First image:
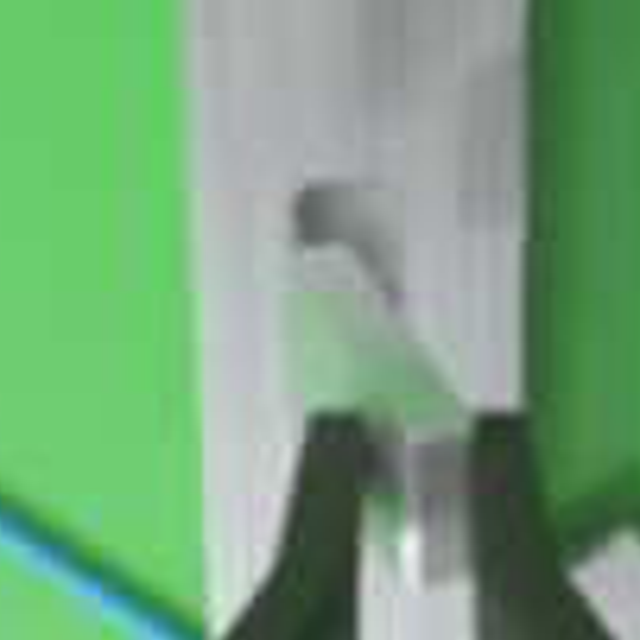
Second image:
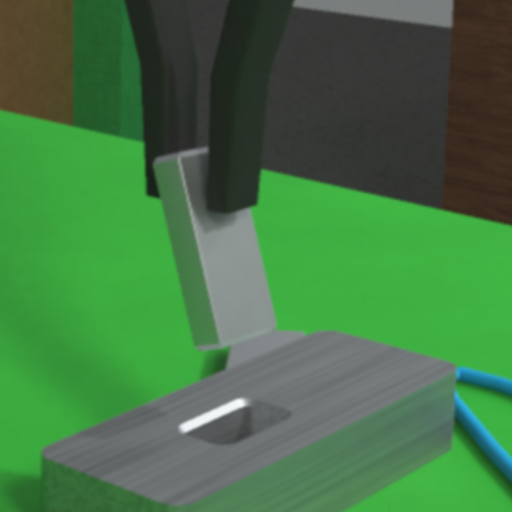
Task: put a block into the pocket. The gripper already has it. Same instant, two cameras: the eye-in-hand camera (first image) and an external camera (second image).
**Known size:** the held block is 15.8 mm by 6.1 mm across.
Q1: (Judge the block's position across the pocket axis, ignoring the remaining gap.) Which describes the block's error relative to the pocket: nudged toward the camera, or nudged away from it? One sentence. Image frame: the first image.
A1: It's nudged toward the camera.

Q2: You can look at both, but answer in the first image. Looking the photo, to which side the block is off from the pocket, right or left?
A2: Left

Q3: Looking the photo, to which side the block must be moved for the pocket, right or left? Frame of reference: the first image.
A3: Right

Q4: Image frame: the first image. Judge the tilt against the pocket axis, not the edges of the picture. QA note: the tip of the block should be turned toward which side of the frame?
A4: Right

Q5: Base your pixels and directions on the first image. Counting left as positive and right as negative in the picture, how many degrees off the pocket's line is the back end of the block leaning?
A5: -20°

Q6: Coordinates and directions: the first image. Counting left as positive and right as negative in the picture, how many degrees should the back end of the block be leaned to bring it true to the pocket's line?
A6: 20°
